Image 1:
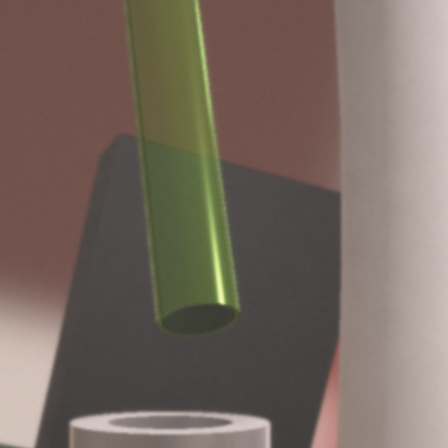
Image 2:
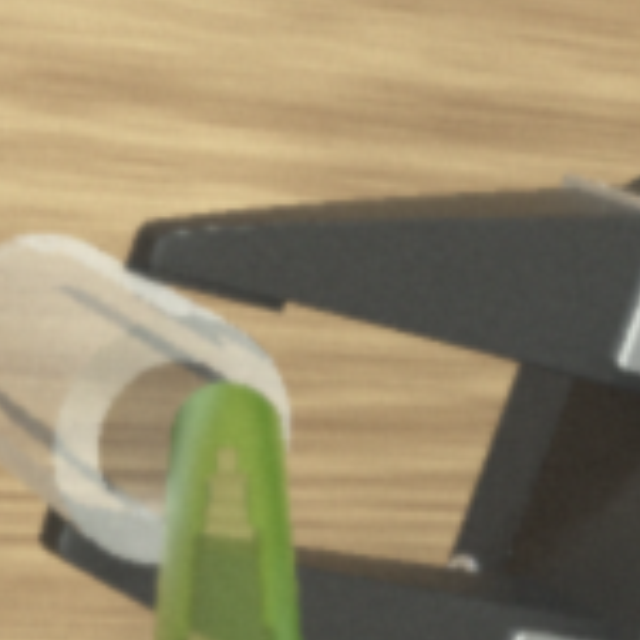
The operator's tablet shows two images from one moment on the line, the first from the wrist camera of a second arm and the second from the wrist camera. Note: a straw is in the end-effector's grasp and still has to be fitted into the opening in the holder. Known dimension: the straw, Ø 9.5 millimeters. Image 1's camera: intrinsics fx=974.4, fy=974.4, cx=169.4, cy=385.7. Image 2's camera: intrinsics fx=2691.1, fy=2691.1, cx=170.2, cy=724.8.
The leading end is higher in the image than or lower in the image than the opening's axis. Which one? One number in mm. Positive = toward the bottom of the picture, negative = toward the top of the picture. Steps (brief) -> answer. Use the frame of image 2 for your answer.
Leading end at [227, 437], opening at [173, 441]
Gap along the axis ≈ 11.5 mm
Pushed straight in, it lands at [173, 402]
Its miss has a component of 38.3 px toward the top of the picture
Scale that way ≈ 11.07 px/mm
Offset = 38.3 / 11.07 = 3.5 mm
Answer: -3.5

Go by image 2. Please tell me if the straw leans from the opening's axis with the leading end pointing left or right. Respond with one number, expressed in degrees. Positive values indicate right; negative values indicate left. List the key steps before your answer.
Leading end at [227, 437]
30 mm back along its center line: [227, 540]
If it were straight, that would be at [393, 545]
The difference has a component of 152.3 px left
At about 12.41 px/mm, that's 152.3 / 12.41 = 12.3 mm
Its tail end leans asin(12.3 / 30) = 24° that way, so its leading end points right
Answer: +24
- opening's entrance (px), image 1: [169, 422]
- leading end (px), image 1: [198, 320]
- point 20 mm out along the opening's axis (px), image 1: [169, 244]
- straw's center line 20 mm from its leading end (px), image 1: [180, 168]
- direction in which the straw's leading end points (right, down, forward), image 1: [0.10, 0.94, -0.33]
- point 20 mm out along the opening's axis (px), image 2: [270, 506]
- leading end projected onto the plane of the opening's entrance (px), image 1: [198, 420]
